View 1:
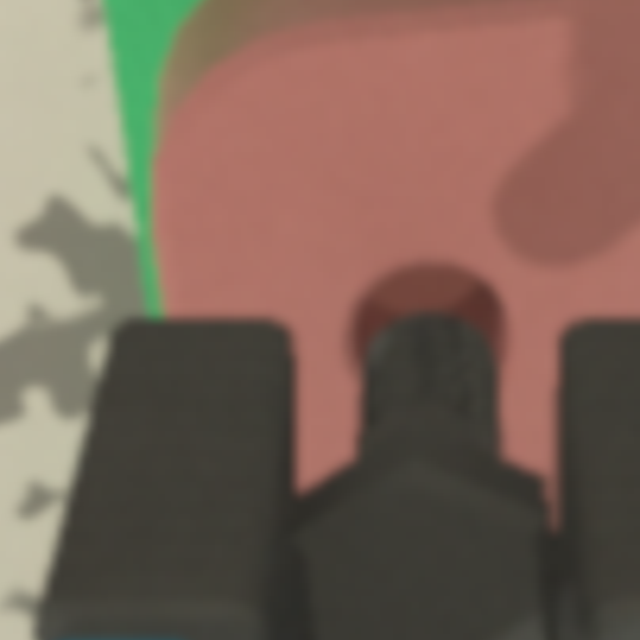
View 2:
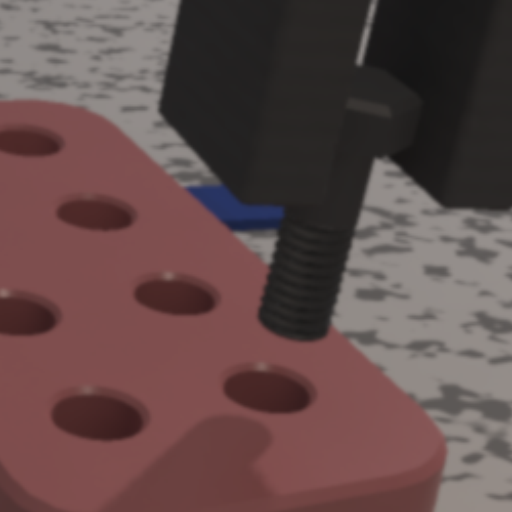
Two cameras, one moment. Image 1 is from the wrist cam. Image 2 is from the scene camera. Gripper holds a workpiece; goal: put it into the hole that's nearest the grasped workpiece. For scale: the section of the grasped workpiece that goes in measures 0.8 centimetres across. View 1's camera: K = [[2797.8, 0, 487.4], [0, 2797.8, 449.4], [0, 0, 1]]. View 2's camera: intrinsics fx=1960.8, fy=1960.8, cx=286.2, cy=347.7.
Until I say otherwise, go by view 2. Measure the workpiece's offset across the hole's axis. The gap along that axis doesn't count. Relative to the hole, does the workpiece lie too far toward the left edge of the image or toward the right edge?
It lies too far toward the right edge.
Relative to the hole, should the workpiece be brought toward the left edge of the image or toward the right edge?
It should be brought toward the left edge.
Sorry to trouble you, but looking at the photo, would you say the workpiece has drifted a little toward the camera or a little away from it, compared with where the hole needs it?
toward
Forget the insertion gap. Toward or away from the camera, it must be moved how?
Away from the camera
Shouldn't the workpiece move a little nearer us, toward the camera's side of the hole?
No
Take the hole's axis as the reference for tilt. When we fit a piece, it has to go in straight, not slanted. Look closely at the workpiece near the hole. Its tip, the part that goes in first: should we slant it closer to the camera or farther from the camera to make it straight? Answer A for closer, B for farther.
B
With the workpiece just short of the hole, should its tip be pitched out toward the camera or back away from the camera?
Back away from the camera
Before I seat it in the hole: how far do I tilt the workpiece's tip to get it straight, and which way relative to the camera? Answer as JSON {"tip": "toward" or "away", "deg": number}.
{"tip": "away", "deg": 2}
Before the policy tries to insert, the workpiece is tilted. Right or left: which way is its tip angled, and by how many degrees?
Left, 4 degrees
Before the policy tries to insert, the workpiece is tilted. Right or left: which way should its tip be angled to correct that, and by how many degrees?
Right, 4 degrees
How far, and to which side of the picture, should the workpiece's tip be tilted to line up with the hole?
4° to the right
